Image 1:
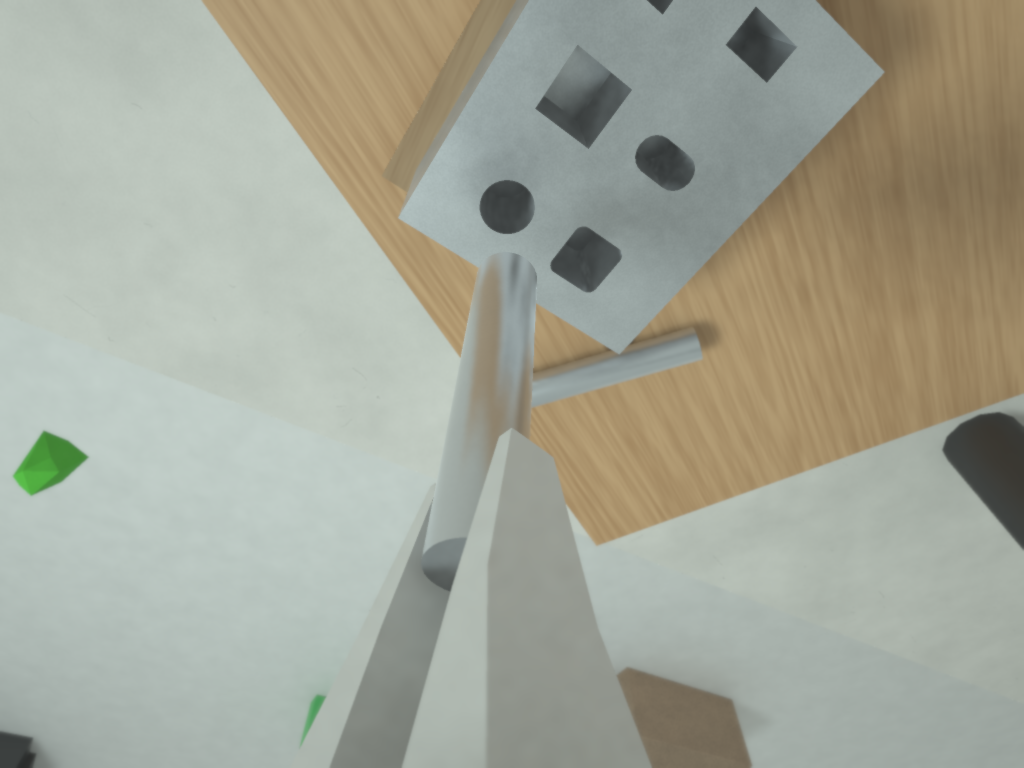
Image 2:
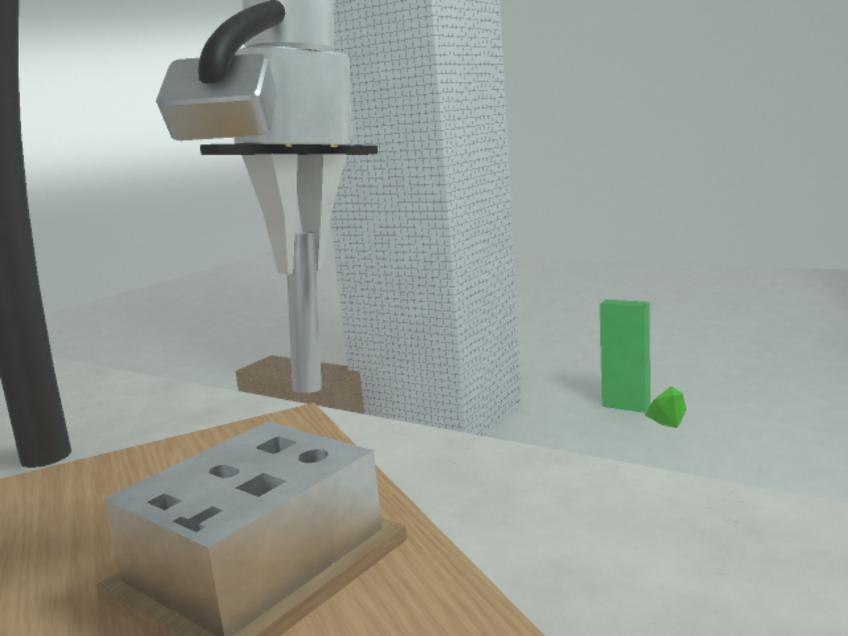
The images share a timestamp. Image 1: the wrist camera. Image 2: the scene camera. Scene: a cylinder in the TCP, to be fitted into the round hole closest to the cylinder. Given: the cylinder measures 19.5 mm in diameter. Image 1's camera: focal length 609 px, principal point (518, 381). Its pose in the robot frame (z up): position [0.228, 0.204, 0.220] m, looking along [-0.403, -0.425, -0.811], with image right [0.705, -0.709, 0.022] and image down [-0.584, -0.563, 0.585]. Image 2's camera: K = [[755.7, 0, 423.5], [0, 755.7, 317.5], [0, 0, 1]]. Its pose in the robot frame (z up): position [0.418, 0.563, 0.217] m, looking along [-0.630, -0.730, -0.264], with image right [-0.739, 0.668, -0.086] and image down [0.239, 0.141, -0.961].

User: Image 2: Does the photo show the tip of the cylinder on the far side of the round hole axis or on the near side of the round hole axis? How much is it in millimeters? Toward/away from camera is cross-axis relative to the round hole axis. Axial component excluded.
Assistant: 6.2 mm to the far side
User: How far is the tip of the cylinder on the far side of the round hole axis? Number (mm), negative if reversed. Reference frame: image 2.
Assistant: 6.2
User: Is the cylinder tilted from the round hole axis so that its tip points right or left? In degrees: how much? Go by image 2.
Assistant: 5° left
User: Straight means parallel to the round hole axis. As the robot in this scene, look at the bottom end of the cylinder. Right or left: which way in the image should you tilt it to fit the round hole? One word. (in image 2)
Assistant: right
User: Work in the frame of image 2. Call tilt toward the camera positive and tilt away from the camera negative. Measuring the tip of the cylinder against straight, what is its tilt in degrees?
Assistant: +3°
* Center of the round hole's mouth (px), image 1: (507, 207)
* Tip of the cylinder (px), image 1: (506, 279)
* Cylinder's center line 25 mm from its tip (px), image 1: (501, 323)
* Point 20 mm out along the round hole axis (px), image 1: (507, 228)
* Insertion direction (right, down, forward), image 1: [-0.02, -0.59, 0.81]
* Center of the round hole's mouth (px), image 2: (312, 456)
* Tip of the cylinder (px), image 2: (307, 388)
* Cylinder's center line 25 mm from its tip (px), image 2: (305, 352)
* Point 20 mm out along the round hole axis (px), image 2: (309, 429)
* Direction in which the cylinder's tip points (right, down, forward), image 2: [0.01, 0.98, 0.20]
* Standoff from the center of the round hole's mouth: 46.8 mm
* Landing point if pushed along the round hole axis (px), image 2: (315, 451)
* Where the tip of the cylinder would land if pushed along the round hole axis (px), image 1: (506, 224)
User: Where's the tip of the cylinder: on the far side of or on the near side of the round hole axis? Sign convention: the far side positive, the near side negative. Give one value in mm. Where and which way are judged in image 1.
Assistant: 6.6
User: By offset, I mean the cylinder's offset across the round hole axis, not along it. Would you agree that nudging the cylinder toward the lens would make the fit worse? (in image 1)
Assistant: No
